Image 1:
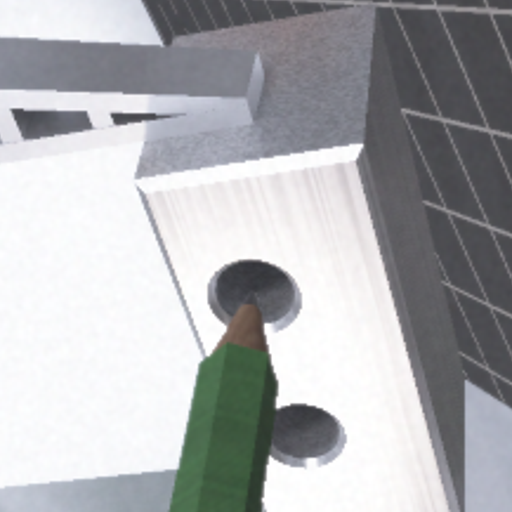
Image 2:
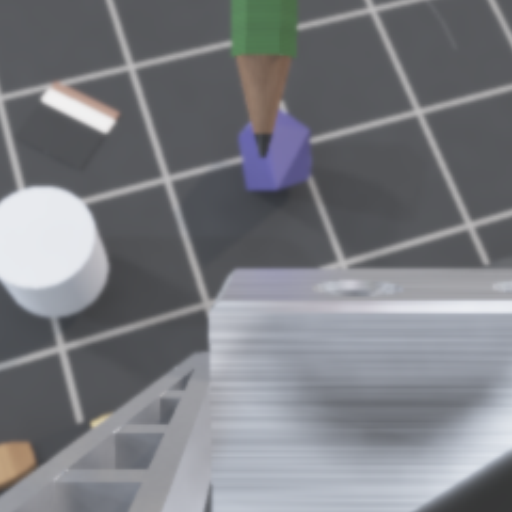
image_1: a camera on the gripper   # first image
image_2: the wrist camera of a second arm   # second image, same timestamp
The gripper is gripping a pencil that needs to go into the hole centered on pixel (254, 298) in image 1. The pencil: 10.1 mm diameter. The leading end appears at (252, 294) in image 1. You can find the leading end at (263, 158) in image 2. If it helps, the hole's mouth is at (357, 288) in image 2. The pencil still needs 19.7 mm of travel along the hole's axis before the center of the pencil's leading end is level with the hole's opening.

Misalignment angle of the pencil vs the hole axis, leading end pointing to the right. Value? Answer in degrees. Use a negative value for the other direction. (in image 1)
0
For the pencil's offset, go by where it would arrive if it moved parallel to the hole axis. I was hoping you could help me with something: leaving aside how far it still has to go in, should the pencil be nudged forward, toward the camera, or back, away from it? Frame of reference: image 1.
back
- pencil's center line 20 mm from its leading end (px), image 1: (235, 397)
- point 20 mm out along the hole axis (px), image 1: (239, 387)
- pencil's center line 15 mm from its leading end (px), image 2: (263, 60)
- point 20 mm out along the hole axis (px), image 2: (359, 156)
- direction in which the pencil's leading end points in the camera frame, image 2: [-0.01, 0.99, 0.14]
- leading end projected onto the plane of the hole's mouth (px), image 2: (263, 281)
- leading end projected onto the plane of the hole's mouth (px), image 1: (266, 208)
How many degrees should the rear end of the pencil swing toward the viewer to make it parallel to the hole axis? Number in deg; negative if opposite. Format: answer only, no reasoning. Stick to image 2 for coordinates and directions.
-1
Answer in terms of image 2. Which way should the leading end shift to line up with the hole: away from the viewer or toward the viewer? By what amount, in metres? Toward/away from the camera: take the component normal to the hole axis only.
0.0057 m toward
